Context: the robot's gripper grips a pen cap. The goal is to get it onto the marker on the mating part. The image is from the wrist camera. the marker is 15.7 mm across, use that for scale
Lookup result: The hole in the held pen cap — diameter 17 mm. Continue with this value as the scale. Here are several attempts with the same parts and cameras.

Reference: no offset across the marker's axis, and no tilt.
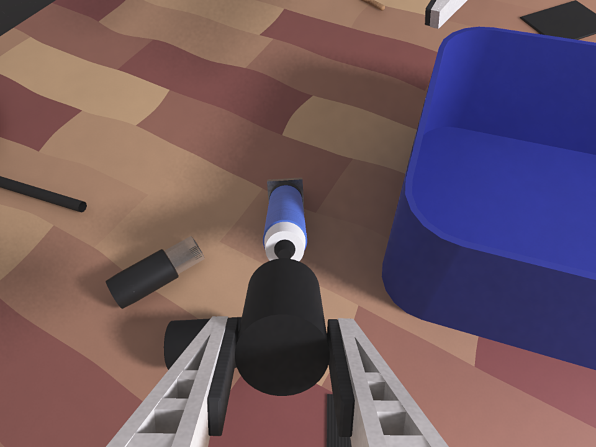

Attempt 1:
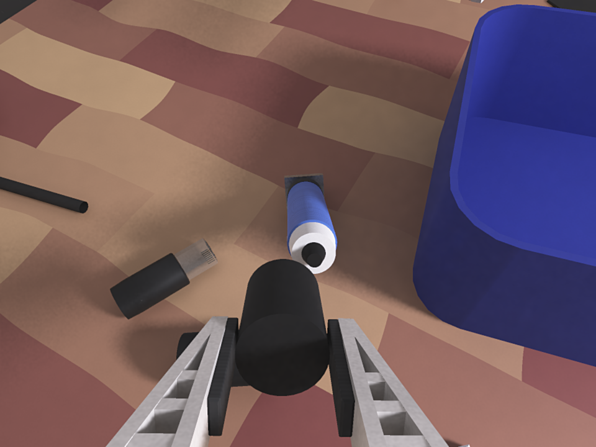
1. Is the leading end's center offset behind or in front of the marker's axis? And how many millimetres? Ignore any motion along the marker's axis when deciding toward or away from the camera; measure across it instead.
Behind, 5.3 mm
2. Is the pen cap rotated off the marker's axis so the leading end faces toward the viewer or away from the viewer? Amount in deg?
Away, 1°
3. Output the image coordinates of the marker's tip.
(314, 260)
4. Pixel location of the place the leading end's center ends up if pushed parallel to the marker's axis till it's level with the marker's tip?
(283, 278)

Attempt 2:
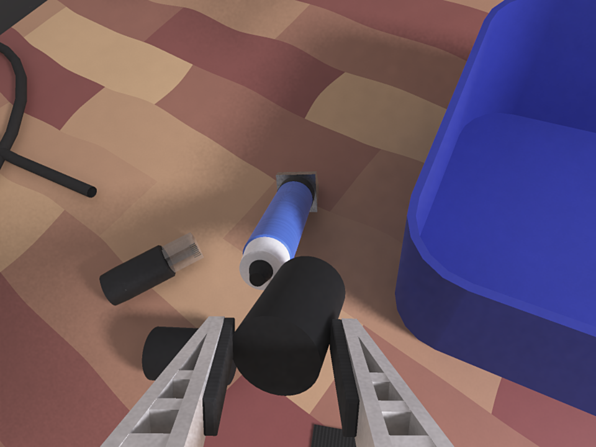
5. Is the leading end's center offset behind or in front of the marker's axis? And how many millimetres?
In front, 6.2 mm
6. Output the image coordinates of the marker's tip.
(256, 279)
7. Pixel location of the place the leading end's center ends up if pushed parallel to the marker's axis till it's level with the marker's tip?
(311, 280)

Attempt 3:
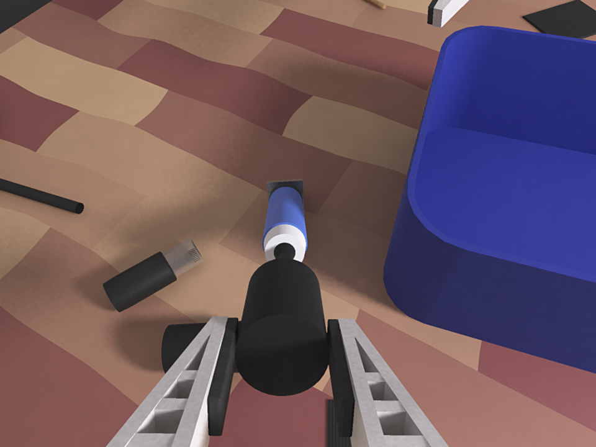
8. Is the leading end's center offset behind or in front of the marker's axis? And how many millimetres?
0.0 mm
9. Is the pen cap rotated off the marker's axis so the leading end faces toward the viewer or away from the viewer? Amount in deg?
0°
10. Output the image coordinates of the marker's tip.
(284, 258)
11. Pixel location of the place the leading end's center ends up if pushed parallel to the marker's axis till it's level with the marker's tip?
(284, 258)
